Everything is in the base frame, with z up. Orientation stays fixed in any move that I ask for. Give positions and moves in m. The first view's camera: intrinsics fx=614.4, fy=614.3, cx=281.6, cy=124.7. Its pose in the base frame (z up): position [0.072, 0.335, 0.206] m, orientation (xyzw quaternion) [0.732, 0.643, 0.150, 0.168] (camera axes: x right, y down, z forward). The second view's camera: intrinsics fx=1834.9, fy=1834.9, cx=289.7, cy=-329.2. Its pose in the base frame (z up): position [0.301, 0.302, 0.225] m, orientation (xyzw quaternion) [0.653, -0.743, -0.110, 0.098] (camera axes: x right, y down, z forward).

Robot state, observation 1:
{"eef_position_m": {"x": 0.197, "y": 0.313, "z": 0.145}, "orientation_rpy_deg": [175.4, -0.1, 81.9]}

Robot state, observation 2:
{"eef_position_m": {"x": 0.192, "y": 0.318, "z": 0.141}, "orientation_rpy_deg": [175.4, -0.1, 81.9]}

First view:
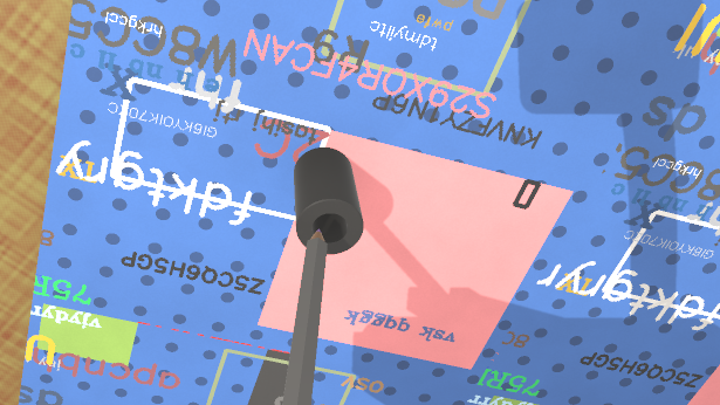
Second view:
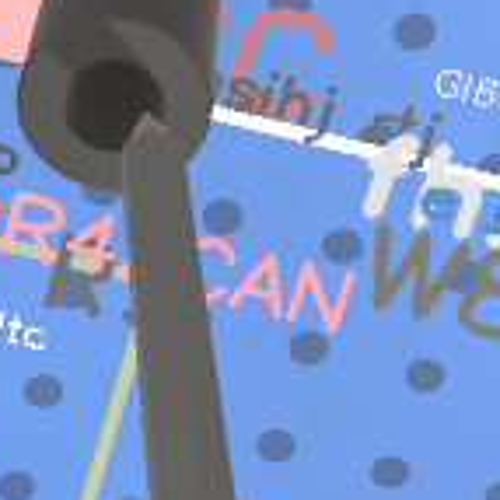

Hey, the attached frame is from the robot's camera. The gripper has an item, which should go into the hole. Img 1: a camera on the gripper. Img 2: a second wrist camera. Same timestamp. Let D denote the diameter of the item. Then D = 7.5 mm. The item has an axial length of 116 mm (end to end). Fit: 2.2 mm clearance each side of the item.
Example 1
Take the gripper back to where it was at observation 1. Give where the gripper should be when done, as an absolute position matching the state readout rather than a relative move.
{"x": 0.197, "y": 0.313, "z": 0.145}
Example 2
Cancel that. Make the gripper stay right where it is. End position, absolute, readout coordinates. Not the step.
{"x": 0.192, "y": 0.318, "z": 0.141}
